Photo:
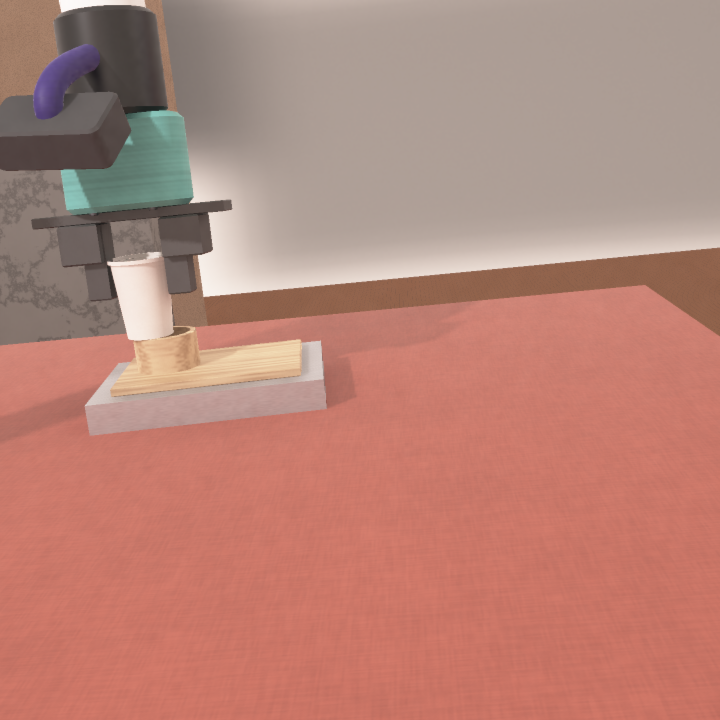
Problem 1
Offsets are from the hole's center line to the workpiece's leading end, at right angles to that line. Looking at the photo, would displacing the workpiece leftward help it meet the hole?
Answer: No
